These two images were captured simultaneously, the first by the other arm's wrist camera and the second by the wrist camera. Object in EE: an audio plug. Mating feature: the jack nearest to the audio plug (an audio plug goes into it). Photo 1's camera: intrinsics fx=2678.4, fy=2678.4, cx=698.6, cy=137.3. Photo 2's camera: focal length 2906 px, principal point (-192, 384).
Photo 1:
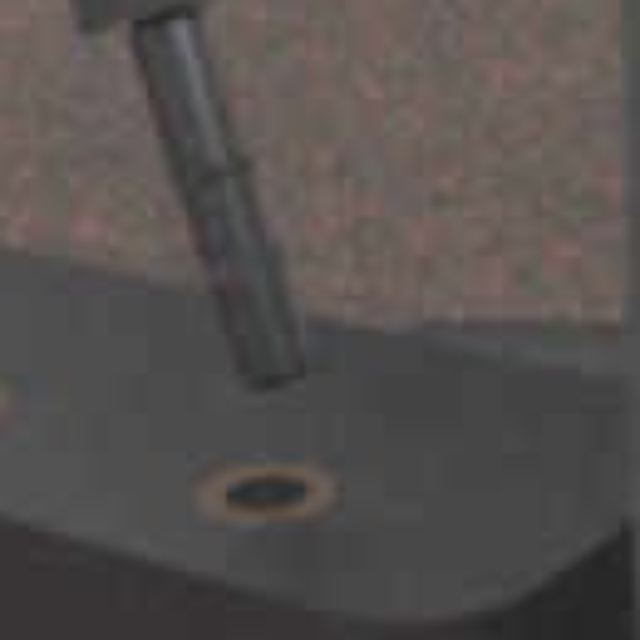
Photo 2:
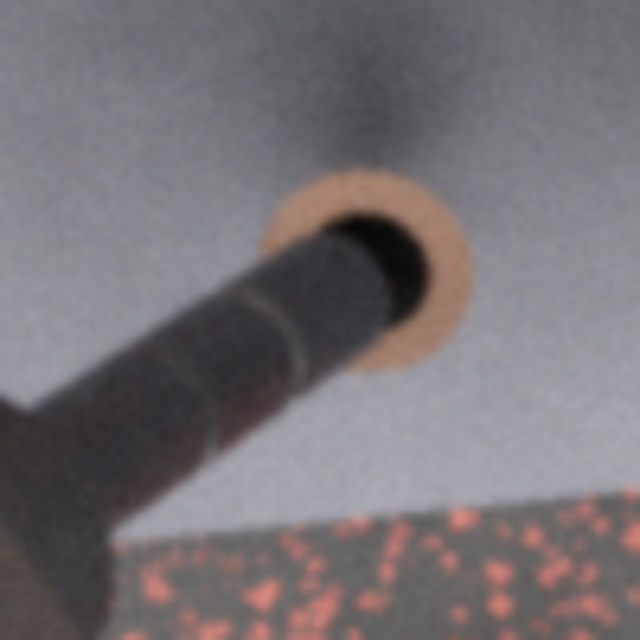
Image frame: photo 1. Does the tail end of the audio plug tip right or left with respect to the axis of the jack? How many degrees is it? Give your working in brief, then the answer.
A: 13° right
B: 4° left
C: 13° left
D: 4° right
Leading end at (281, 381)
30 mm back along its center line: (163, 12)
If it were straight, that would be at (255, 8)
The difference has a component of 94.1 px left
At about 13.44 px/mm, that's 94.1 / 13.44 = 7.0 mm
Its tail end leans asin(7.0 / 30) = 13° that way, so its leading end points right
=> C
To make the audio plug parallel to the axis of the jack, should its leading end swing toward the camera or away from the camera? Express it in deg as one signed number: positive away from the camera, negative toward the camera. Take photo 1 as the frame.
15
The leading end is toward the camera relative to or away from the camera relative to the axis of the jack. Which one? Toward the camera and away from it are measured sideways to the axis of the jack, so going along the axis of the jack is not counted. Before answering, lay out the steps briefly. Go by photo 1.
Photo 1: leading end at (281, 381), jack at (266, 493)
Photo 2: leading end at (339, 289), jack at (365, 272)
Let g be the gap along the axis, d the offset away from photo 1's camera, and s the offset to the right in photo 1
s ≈ 1.7 mm
In photo 1 it looks 8.5 mm out along the axis: 0.91 g + 0.42 d = 8.5
In photo 2 it looks -0.8 mm across the axis (right is positive): -0.95 d + 0.31 s = -0.8
Solving: g = 8.7 mm, d = 1.4 mm
=> away
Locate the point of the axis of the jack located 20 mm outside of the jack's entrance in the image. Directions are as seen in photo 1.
(249, 253)
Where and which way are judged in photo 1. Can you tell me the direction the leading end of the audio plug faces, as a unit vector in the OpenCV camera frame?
[0.29, 0.95, 0.09]
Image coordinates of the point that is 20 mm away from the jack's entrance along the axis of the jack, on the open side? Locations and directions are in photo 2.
(302, 422)
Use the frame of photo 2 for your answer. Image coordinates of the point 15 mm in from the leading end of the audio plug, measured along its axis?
(172, 401)
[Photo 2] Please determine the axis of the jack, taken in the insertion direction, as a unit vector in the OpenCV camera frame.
[0.31, -0.36, 0.88]
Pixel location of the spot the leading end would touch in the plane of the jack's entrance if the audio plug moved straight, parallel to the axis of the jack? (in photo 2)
(364, 231)
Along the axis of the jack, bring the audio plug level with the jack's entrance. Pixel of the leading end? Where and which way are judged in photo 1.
(288, 483)
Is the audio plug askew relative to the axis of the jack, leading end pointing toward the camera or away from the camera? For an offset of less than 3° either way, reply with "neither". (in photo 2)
toward
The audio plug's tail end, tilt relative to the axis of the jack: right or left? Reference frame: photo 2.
left
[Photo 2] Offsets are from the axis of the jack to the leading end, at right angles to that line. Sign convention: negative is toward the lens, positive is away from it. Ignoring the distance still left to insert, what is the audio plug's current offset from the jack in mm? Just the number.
-2.0
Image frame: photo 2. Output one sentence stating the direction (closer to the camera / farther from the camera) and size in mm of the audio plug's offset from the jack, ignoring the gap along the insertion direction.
The audio plug is 2.0 mm closer to the camera.
